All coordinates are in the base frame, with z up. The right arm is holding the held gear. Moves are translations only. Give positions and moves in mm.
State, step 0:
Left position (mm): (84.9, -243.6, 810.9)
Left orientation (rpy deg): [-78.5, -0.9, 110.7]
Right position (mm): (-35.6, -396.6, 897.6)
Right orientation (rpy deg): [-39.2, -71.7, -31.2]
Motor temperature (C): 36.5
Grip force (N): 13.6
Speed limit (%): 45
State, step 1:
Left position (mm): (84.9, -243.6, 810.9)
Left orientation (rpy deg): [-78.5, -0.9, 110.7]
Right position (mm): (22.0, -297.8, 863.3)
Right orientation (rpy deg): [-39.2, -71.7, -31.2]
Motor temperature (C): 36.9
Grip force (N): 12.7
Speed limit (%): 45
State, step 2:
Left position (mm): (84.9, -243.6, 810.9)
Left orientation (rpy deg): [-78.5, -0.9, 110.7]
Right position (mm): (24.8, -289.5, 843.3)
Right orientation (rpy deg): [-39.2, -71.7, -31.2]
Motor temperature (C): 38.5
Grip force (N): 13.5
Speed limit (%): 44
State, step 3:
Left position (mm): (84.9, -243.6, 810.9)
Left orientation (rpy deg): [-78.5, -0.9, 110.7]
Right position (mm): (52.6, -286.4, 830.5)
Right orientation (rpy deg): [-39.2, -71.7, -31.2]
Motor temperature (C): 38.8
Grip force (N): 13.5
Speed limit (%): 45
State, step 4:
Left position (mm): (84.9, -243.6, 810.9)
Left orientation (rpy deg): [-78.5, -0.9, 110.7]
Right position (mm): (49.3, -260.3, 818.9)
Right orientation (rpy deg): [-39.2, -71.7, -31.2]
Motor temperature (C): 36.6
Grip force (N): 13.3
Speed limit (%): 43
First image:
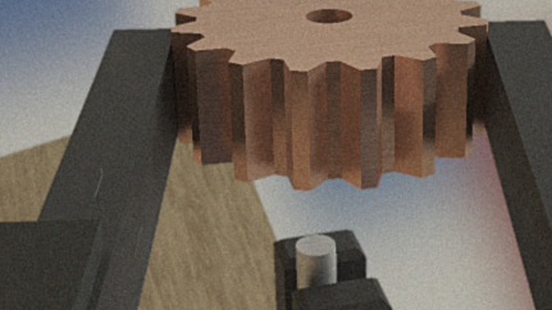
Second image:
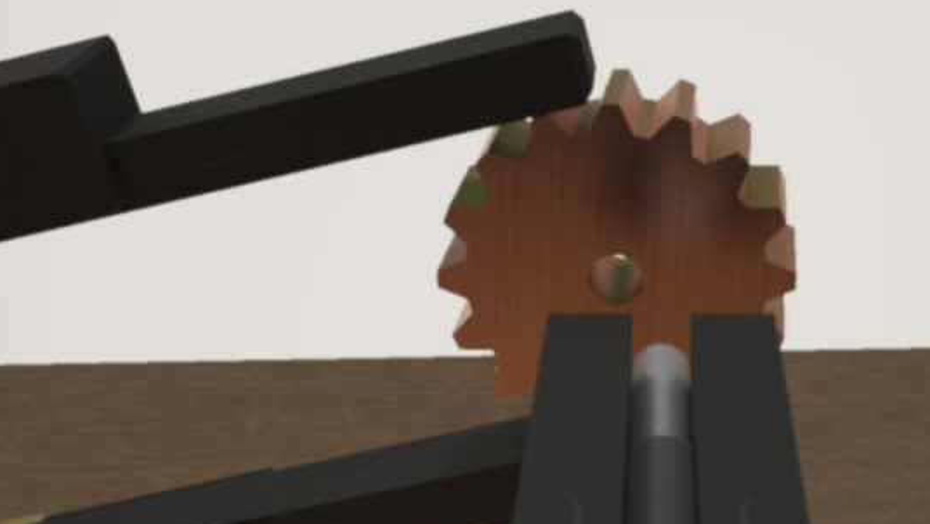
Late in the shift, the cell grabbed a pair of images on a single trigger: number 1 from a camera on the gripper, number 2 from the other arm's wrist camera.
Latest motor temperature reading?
36.6 C

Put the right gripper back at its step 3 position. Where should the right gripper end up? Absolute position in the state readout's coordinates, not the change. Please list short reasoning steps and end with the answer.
Now at (49.3, -260.3, 818.9)
Move by (3.3, -26.1, 11.6)
x: 49.3 + 3.3 = 52.6
y: -260.3 - 26.1 = -286.4
z: 818.9 + 11.6 = 830.5
Answer: (52.6, -286.4, 830.5)

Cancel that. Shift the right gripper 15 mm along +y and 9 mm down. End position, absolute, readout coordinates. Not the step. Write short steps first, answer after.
Now at (49.3, -260.3, 818.9)
Move by (0.0, 15.0, -9.0)
x: 49.3 + 0.0 = 49.3
y: -260.3 + 15.0 = -245.3
z: 818.9 - 9.0 = 809.9
Answer: (49.3, -245.3, 809.9)
